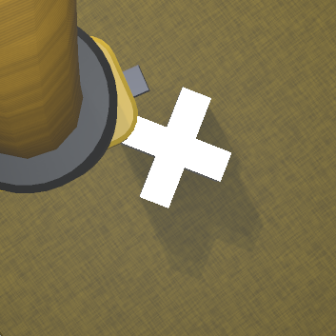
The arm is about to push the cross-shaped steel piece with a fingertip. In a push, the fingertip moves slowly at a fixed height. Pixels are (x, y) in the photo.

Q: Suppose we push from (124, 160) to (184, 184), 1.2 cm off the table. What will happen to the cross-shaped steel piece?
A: It slides, and turns counterclockwise by about 40° (seen from above).

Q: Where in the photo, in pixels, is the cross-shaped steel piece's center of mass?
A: (174, 148)

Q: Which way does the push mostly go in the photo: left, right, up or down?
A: right
